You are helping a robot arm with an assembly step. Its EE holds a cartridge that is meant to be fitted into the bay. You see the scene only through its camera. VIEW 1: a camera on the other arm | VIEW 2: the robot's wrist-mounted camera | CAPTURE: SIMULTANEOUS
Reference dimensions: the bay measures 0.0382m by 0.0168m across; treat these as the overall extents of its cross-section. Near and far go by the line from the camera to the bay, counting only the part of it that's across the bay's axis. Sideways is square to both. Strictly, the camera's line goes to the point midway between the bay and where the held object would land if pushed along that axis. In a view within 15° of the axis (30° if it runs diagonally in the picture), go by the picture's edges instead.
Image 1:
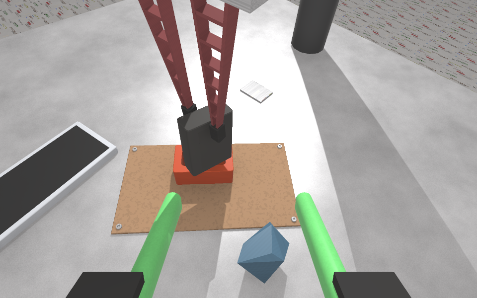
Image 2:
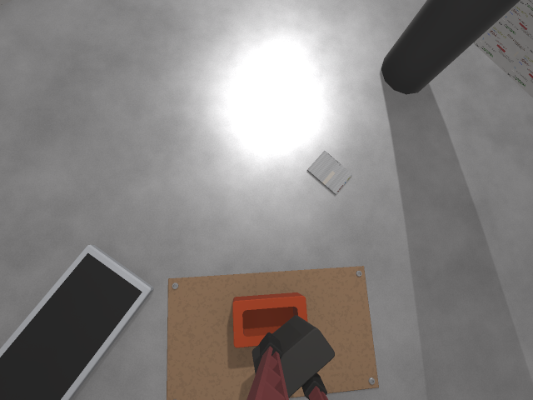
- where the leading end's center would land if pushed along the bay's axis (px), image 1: [209, 167]
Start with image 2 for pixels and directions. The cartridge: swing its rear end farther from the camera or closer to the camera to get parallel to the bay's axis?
farther
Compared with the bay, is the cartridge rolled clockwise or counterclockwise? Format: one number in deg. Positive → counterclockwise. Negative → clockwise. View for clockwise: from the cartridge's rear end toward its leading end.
32
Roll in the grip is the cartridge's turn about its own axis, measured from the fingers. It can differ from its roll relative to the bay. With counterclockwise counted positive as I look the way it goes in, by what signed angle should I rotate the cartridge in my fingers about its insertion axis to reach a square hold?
15°
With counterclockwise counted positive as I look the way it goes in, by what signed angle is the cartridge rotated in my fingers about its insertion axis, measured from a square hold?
-15°
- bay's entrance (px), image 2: [270, 321]
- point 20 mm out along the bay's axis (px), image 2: [274, 328]
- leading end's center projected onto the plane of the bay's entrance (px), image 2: [278, 338]
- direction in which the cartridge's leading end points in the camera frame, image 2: [-0.09, 0.27, 0.96]
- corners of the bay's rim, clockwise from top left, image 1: [182, 150], [225, 149], [225, 164], [180, 165]
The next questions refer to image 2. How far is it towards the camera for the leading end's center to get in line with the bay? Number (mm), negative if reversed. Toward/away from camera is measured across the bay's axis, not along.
12
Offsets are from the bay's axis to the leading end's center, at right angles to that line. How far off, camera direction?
12 mm too far from the camera.
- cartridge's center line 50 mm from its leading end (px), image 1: [205, 114]
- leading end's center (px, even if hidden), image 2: [281, 342]
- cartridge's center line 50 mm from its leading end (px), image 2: [296, 366]
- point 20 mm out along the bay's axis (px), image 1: [202, 143]
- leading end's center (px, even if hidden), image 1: [208, 160]
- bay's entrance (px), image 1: [203, 157]
